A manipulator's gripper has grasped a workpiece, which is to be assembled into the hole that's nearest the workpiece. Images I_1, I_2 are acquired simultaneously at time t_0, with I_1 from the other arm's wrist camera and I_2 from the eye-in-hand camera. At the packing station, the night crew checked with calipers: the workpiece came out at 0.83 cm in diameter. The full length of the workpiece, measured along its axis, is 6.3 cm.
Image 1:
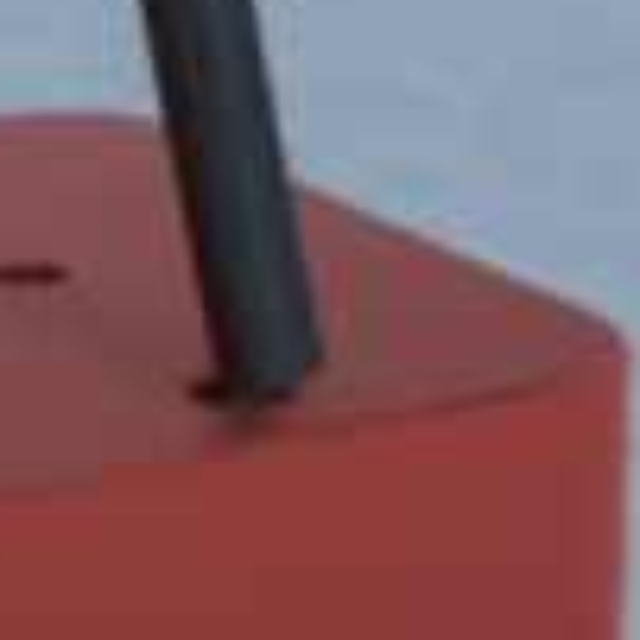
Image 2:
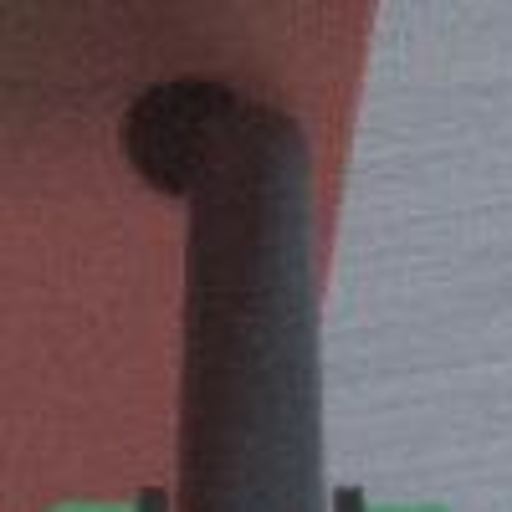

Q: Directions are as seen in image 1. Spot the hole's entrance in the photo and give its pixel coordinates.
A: (241, 387)
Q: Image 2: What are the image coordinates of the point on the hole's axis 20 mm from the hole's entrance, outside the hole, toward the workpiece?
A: (215, 253)
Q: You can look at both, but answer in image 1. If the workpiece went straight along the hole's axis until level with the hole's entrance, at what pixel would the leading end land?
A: (270, 401)
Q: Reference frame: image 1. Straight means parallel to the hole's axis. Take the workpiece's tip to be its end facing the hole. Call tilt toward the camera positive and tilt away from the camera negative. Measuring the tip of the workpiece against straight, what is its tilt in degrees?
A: -2°
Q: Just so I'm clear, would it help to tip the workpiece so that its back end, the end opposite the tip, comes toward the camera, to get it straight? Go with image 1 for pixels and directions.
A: No
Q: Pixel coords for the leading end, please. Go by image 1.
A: (270, 370)
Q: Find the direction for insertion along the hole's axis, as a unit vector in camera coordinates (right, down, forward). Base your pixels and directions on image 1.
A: [0.03, 0.94, 0.33]
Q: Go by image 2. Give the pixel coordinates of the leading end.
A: (250, 159)
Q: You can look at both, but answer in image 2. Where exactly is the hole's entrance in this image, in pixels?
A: (190, 142)
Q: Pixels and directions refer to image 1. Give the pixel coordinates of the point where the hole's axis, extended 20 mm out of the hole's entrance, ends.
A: (240, 132)
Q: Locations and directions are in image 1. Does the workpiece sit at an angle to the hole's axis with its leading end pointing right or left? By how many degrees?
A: 11° right
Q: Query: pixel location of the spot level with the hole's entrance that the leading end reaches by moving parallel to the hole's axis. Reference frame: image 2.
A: (247, 146)
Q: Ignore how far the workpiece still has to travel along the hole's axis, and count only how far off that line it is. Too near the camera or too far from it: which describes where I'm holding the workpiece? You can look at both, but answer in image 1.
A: Too near the camera.
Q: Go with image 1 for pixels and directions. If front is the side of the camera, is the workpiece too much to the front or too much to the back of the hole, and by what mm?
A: Too much to the front, 3.3 mm.
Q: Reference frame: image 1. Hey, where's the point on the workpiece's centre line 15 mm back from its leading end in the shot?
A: (232, 182)
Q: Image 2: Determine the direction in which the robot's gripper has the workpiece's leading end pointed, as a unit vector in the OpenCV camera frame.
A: [0.00, -0.37, 0.93]
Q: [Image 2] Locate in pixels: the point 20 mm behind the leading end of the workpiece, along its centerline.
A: (250, 321)
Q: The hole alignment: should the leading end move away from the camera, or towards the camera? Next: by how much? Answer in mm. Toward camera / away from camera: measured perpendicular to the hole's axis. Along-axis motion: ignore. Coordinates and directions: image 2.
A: 1.4 mm towards
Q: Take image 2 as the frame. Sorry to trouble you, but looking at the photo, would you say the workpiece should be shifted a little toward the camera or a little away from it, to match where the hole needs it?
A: toward
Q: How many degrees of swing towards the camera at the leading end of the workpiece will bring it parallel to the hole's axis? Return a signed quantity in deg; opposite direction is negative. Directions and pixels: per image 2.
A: -8
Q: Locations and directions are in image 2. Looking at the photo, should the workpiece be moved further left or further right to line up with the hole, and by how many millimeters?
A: Further left, 3.7 mm
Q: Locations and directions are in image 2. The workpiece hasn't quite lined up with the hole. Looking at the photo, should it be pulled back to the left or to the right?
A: It should be pulled back to the left.
